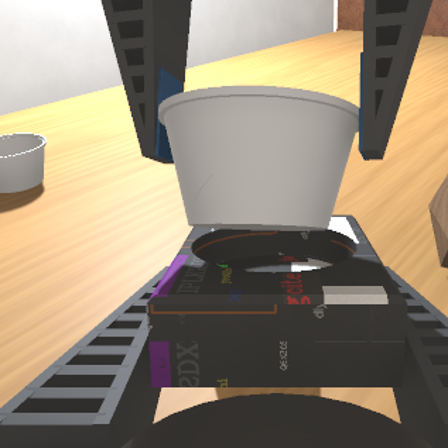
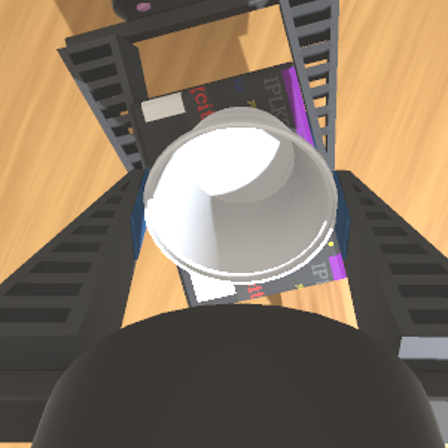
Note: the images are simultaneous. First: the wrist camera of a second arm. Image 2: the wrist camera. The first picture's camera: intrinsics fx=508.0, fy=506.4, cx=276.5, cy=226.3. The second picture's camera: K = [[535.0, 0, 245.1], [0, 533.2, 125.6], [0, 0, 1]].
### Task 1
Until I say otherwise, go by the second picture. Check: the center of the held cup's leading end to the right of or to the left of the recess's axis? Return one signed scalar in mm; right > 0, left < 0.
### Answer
0.0
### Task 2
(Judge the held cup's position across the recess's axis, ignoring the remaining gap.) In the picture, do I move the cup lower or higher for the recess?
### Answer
Move it lower in the picture.
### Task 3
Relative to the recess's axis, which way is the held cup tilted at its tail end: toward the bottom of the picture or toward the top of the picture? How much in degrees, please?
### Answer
down, 17°
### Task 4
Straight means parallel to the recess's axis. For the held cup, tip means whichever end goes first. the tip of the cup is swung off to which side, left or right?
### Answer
left
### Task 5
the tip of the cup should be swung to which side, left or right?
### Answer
right
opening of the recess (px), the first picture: [274, 243]
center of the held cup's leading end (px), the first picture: [258, 227]
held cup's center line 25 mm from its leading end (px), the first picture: [261, 135]
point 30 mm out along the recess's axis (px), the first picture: [274, 144]
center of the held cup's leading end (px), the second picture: [241, 157]
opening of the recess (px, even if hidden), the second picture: [242, 197]
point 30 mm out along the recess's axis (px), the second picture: [237, 225]
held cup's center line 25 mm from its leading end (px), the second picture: [240, 200]
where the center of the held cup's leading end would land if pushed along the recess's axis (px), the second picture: [242, 152]
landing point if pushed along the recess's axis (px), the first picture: [258, 260]
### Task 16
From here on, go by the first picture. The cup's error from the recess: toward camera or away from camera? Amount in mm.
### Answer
Toward camera, 15.6 mm.
